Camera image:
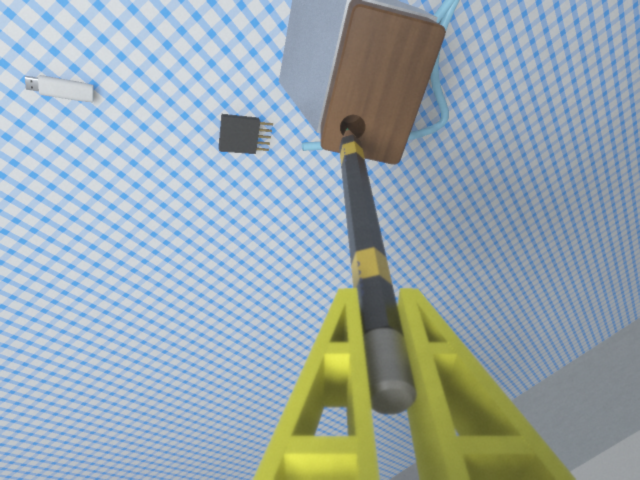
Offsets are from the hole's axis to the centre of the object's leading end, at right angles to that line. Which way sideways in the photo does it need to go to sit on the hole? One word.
right
